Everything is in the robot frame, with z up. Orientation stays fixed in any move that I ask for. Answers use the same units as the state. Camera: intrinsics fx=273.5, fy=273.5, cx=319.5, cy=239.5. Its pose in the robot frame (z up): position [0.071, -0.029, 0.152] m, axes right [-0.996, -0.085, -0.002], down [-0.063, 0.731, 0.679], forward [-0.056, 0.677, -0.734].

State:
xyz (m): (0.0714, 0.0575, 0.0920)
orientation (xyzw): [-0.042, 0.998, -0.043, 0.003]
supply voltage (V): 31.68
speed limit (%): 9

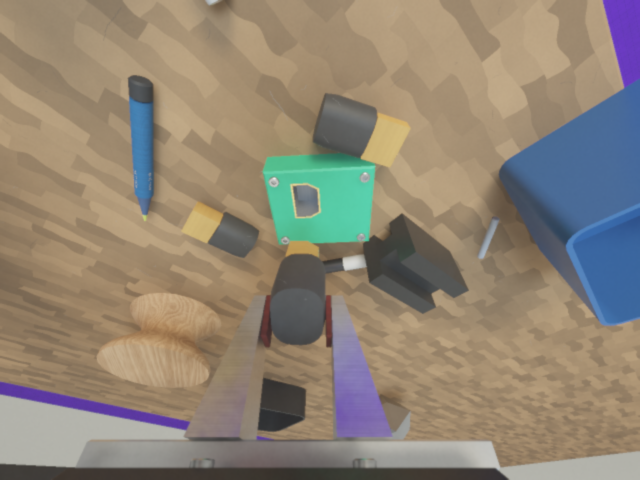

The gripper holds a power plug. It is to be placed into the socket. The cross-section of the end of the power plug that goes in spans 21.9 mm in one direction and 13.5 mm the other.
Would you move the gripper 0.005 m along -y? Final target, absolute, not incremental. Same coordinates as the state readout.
(0.0714, 0.0525, 0.0920)
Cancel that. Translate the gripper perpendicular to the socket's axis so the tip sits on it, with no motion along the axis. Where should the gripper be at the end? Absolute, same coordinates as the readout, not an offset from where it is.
(0.0726, 0.0517, 0.0920)
